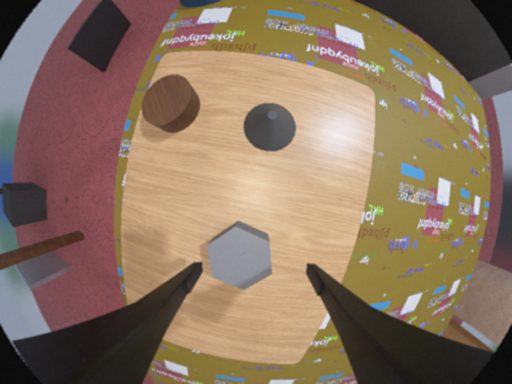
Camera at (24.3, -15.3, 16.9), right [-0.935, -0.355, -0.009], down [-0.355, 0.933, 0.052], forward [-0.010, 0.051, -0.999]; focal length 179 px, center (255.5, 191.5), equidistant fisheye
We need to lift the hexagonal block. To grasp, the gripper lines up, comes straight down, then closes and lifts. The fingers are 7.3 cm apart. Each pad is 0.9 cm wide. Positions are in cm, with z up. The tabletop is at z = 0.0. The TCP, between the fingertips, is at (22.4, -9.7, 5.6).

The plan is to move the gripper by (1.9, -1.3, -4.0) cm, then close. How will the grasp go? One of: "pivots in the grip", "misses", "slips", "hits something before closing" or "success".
slips

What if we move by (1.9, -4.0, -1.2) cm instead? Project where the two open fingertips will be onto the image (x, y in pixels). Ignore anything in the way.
(199, 203) and (300, 204)

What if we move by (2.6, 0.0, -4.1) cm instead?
(190, 236) and (268, 239)

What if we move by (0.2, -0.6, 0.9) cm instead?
(197, 264) and (310, 265)
